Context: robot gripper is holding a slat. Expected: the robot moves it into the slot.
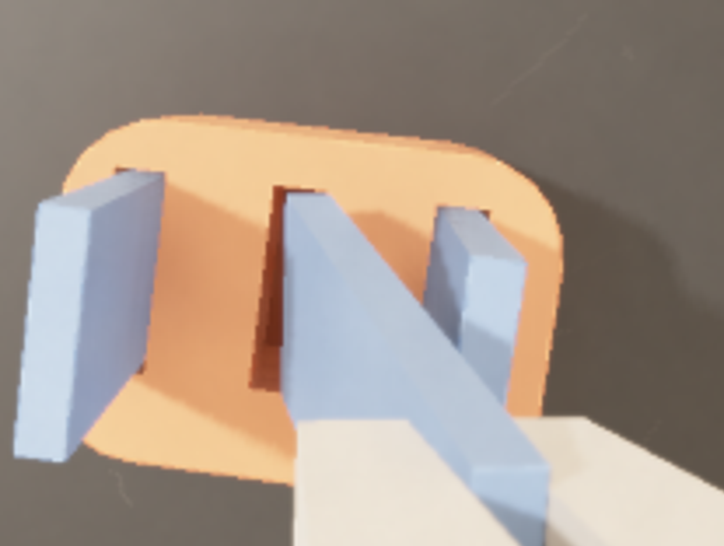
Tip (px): [304, 295]
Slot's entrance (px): [287, 291]
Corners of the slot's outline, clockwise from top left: [273, 185], [327, 191], [300, 395], [248, 388]
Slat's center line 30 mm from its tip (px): [355, 384]
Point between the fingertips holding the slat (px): [429, 522]
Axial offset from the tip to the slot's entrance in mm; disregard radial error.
Hard to tell from nearly end-on: roughly 1 to 20 mm. A look from the side would settle it.
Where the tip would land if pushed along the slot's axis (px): [307, 284]
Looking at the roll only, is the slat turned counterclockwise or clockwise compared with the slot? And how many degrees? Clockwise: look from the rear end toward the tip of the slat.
Counterclockwise, 6 deg
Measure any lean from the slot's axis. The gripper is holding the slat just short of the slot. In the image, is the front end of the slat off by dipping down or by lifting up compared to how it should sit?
up
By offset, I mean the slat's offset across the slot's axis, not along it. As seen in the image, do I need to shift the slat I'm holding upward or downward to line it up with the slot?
downward
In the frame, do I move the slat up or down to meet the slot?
down
